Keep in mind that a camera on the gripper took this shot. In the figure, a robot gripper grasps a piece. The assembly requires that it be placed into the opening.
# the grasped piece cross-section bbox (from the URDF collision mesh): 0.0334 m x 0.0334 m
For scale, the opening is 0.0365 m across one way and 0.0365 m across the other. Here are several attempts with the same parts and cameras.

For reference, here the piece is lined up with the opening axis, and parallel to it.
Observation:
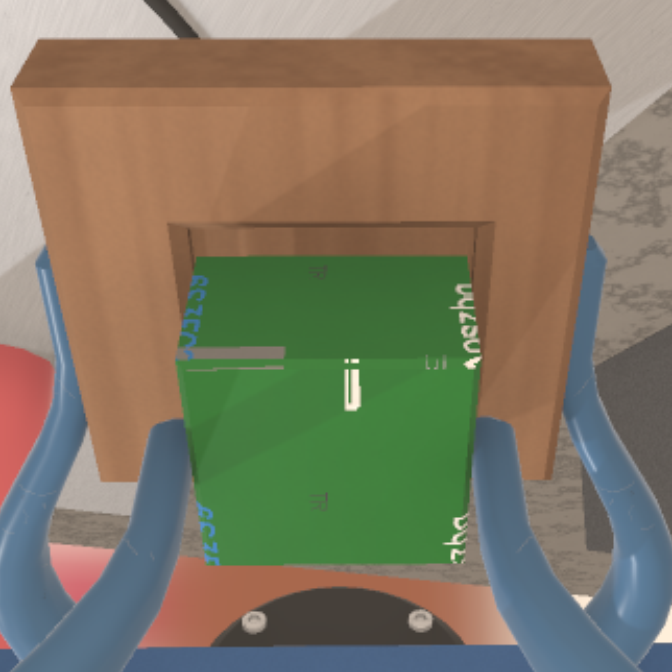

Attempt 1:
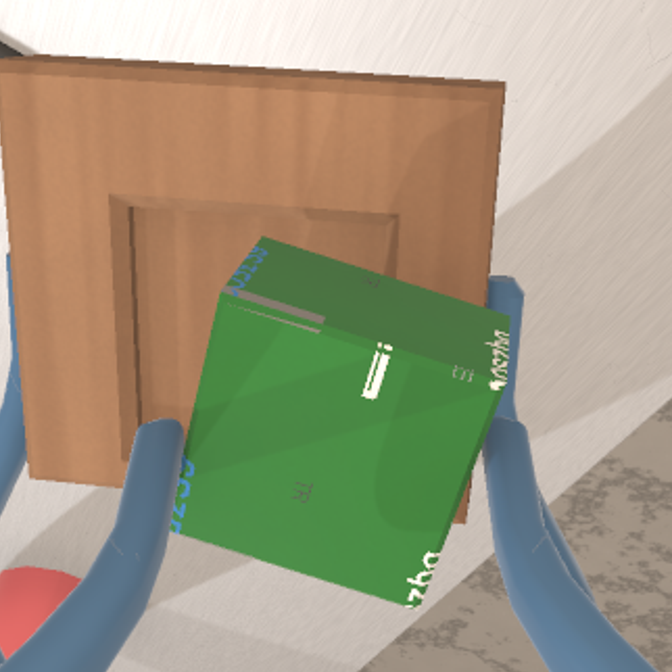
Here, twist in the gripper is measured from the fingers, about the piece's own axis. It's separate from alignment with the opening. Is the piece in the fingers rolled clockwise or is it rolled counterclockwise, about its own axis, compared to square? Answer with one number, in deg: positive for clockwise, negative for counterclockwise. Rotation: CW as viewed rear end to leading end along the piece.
16

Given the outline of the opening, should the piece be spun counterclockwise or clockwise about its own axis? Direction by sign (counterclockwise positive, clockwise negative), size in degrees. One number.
14
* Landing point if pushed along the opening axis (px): [360, 370]

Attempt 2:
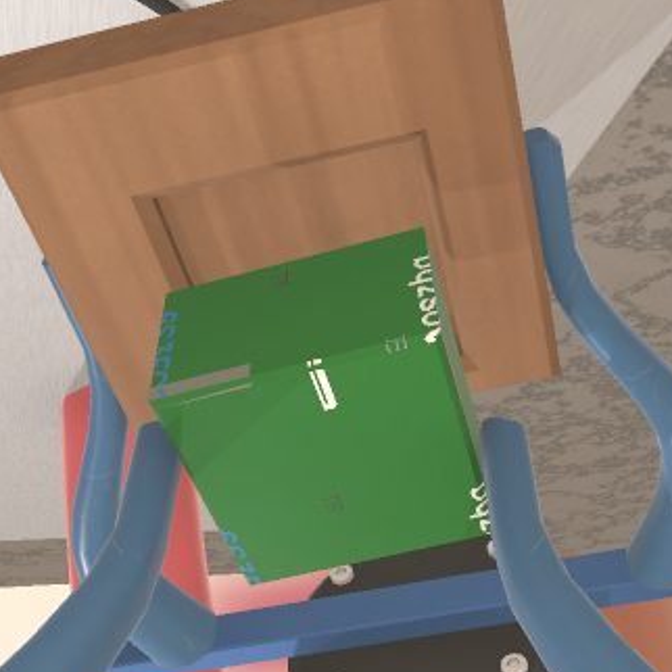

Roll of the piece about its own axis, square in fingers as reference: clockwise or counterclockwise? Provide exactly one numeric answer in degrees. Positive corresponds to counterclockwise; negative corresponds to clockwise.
15

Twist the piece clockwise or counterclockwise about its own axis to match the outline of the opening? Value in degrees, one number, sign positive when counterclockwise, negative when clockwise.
-2
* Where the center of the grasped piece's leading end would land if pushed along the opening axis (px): [333, 298]

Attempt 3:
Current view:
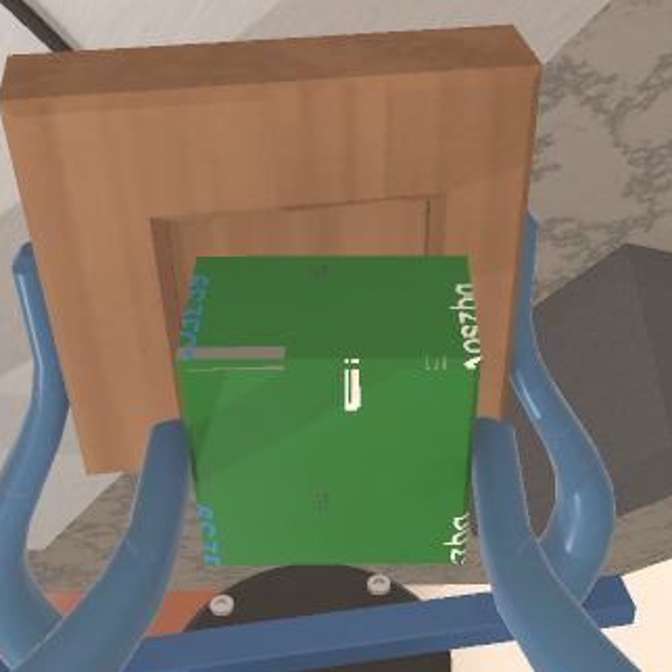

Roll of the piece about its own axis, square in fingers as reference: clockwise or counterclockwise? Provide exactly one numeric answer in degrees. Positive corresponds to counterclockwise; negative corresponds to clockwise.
0

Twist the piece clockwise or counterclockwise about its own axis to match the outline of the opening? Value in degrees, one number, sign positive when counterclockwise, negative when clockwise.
0
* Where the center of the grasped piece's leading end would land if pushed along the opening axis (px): [321, 300]
